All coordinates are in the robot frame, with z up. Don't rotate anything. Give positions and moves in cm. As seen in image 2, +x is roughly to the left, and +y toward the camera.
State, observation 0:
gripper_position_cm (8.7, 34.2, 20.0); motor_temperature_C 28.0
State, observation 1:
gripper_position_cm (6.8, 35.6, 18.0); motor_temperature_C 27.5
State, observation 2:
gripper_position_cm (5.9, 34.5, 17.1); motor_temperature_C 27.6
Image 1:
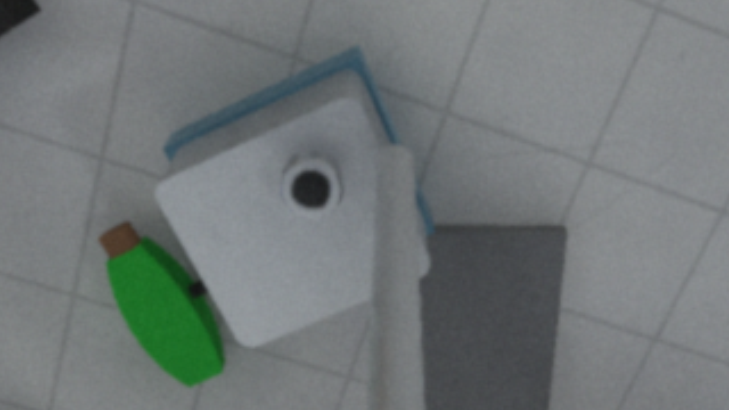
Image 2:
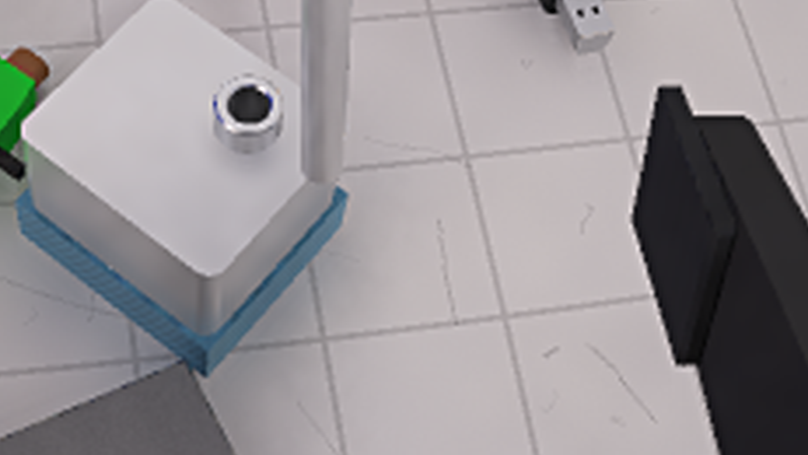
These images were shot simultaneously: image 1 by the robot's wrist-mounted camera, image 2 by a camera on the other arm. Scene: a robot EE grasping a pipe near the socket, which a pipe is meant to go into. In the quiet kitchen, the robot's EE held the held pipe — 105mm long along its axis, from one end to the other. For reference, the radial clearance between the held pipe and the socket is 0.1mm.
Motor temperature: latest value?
27.6 C
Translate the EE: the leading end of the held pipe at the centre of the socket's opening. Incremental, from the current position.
(1.3, -1.0, 0.0)
